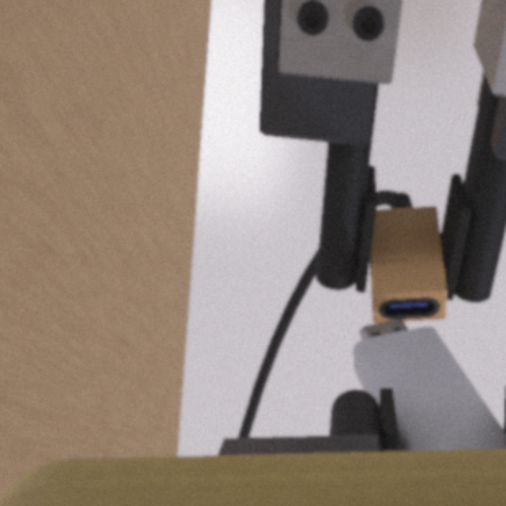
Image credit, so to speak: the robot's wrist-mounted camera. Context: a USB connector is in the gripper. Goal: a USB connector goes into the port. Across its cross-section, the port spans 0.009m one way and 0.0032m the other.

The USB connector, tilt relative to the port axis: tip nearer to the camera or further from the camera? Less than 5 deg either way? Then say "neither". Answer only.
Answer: Further
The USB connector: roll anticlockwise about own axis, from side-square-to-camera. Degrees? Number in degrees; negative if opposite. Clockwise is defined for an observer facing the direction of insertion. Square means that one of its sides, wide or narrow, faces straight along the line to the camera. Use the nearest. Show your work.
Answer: Across its tip, its midline runs from [359, 332] to [403, 322]
Square to the camera, that would run from [361, 339] to [401, 315]
So it's rolled about 23° clockwise
So: -23
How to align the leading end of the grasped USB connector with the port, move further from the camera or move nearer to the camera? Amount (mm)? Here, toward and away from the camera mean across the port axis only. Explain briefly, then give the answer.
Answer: Tip at [381, 327], port at [409, 308]
Gap along the axis ≈ 3.5 mm
Pushed straight in, it lands at [380, 312]
Its miss has a component of 2.4 px further from the camera
Scale that way ≈ 3.88 px/mm
Offset = 2.4 / 3.88 = 0.6 mm
So: 0.6 mm nearer
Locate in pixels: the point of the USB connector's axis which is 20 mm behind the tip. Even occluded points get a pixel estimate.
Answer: [420, 394]
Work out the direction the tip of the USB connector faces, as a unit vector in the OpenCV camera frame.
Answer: [-0.27, -0.59, 0.76]
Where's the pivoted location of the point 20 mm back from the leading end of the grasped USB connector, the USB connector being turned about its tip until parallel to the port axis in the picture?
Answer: [385, 418]
